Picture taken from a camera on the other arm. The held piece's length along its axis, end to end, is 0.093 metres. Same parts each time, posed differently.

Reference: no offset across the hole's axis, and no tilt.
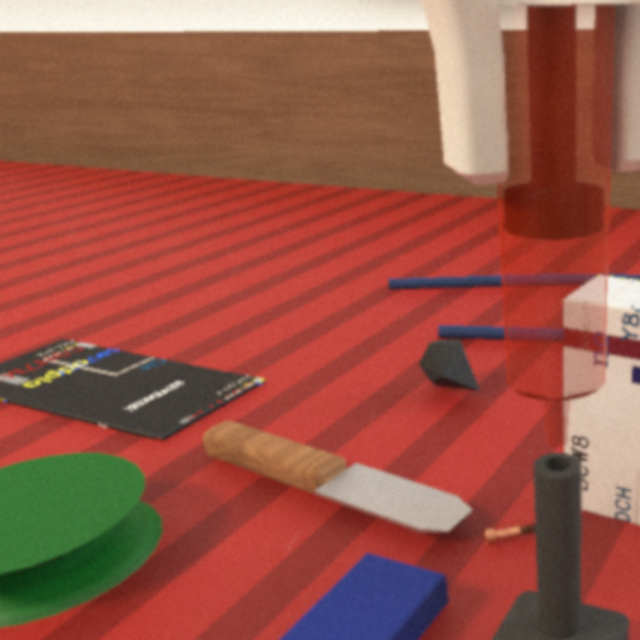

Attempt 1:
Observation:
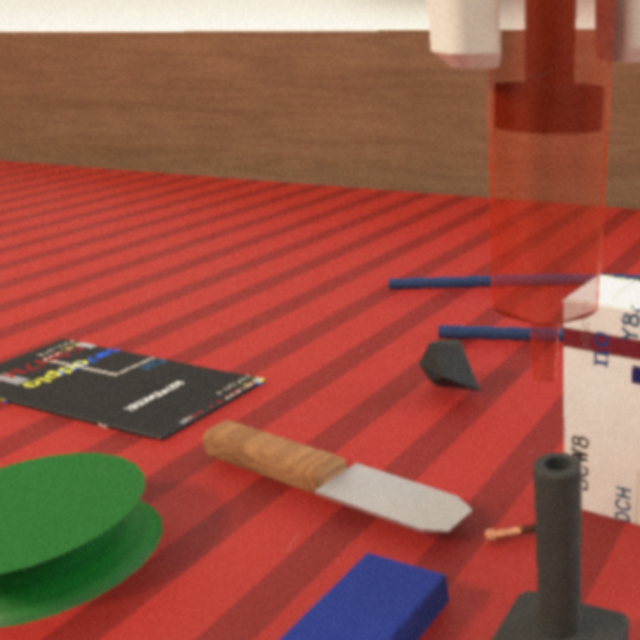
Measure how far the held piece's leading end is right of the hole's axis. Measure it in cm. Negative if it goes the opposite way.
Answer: -0.24
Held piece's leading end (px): (543, 378)

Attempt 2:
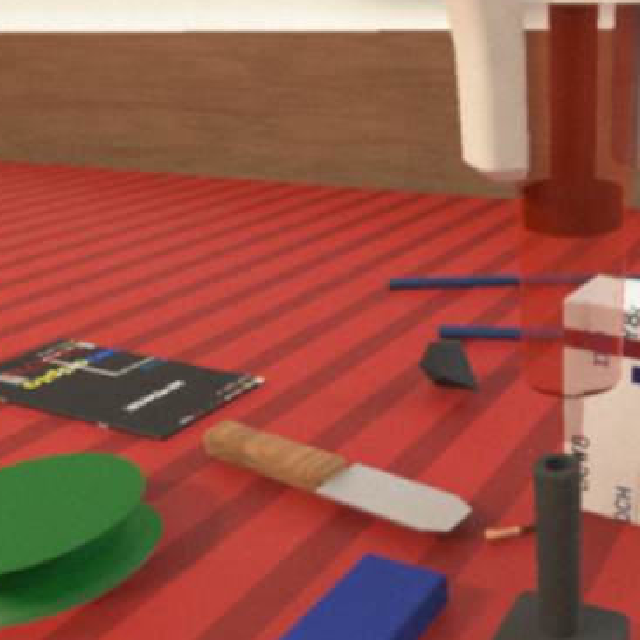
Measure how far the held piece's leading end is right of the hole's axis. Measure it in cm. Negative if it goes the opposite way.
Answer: 0.30
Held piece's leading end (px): (571, 437)

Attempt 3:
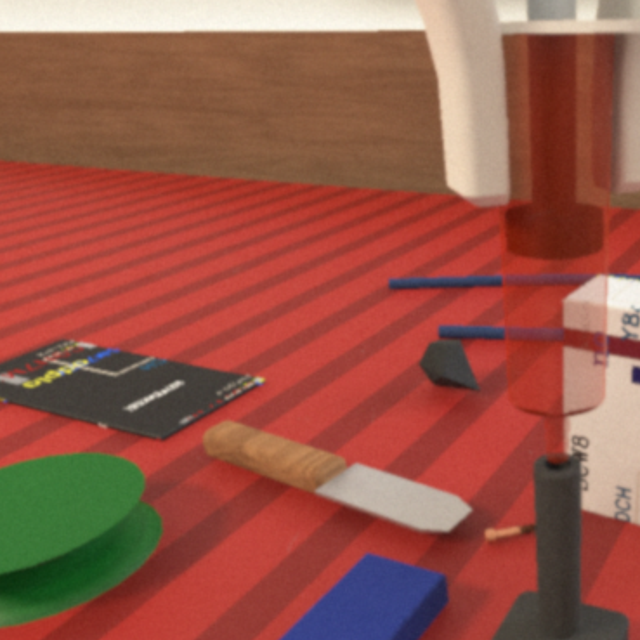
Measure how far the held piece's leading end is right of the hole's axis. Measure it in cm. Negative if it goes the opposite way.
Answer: 0.01
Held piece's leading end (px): (557, 457)

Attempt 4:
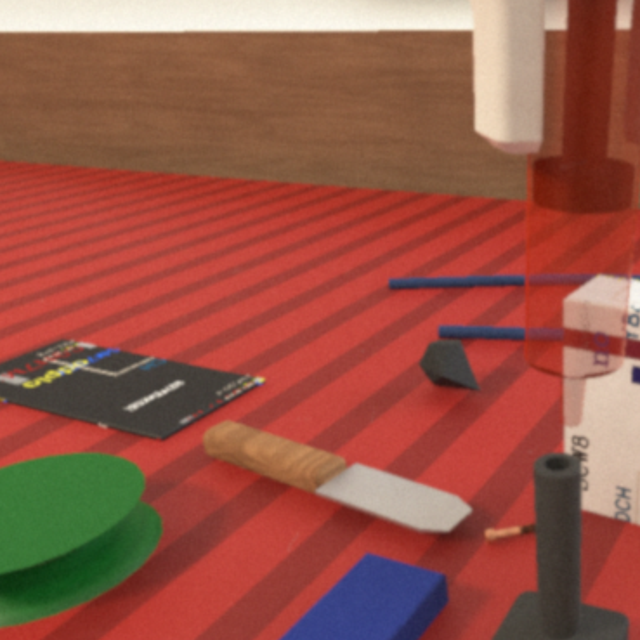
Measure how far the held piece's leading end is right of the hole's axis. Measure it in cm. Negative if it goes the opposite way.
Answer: 0.28
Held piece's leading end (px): (570, 422)

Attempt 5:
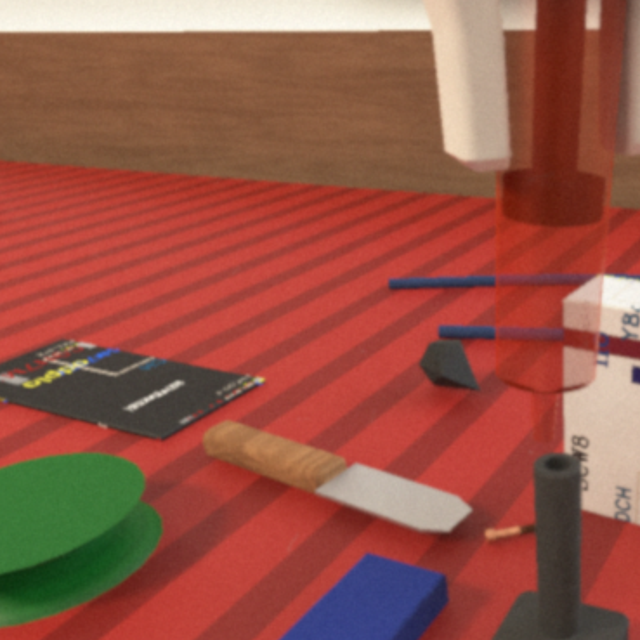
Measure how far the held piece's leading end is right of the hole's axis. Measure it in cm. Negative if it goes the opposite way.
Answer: -0.29
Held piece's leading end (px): (543, 437)

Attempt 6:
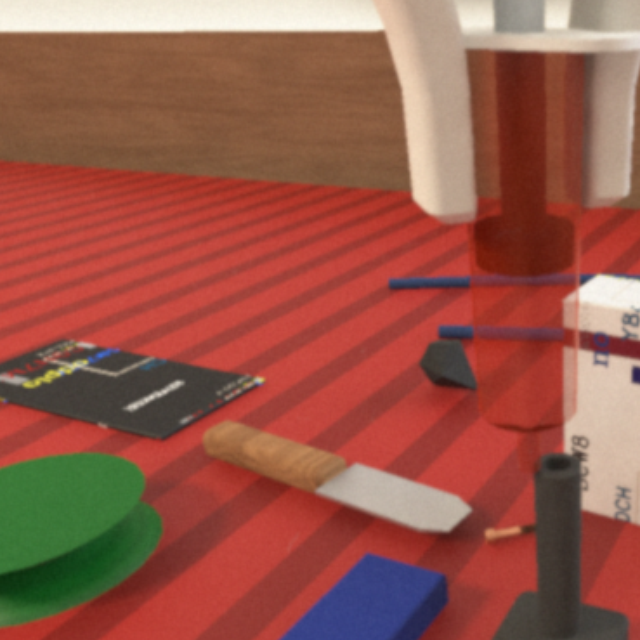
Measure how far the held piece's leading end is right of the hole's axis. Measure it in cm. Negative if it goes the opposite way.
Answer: -0.59
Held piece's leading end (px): (529, 467)

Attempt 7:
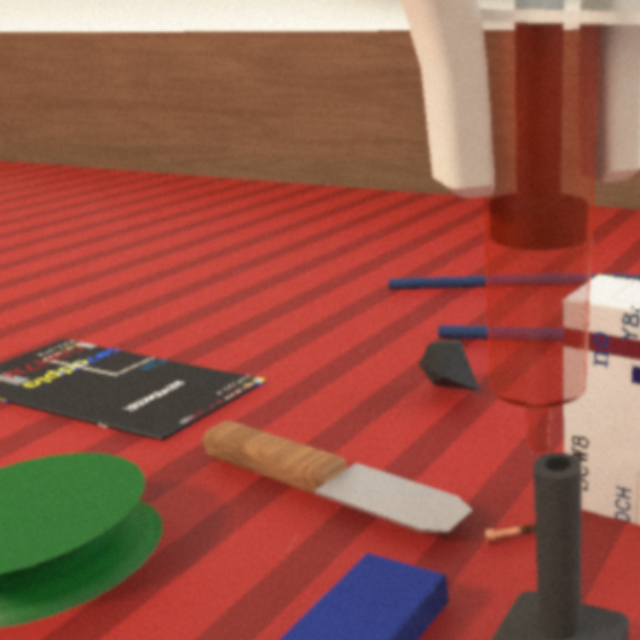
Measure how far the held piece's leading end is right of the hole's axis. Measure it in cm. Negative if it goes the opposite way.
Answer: -0.40
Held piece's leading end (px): (537, 447)
